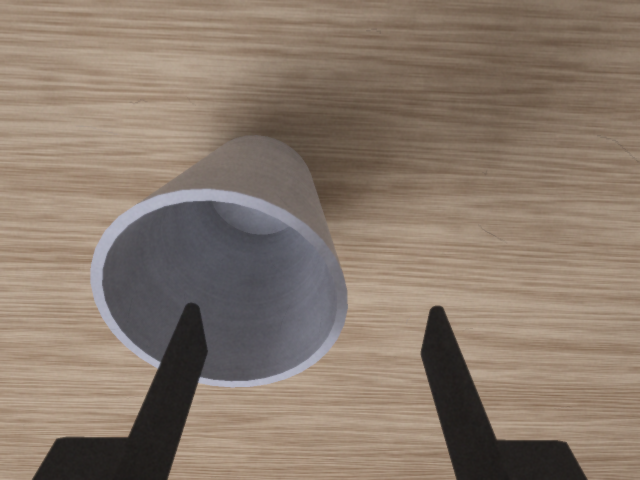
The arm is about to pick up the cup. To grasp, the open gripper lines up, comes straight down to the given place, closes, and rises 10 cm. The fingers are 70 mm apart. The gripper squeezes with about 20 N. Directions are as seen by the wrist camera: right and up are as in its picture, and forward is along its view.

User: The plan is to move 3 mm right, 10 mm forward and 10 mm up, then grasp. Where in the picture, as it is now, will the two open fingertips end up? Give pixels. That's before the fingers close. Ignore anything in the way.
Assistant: (223, 292) and (425, 294)

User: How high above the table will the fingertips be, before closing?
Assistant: 85 mm

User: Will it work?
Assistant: Yes

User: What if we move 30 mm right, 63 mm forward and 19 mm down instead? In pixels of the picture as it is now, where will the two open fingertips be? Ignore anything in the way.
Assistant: (306, 338) and (451, 339)

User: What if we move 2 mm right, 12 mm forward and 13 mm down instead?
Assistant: (221, 358) and (421, 360)

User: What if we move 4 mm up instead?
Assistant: (204, 315) and (423, 317)

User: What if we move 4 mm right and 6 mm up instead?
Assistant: (218, 310) and (437, 312)
